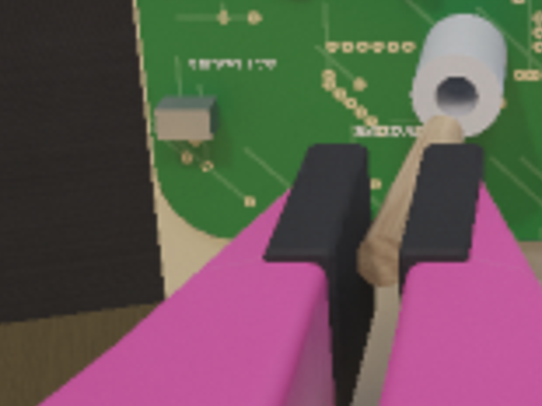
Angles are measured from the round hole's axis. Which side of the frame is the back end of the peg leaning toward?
Left
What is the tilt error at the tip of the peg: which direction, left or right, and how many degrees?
Right, 4°
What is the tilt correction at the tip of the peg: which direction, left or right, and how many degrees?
Left, 4°
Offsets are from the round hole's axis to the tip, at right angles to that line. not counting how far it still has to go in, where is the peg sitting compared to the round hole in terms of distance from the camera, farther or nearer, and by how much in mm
farther, 3.0 mm
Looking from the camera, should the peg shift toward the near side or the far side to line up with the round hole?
Near side
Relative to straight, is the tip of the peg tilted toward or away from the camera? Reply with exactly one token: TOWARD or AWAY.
AWAY
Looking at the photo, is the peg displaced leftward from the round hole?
Yes
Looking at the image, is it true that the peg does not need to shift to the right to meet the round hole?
No
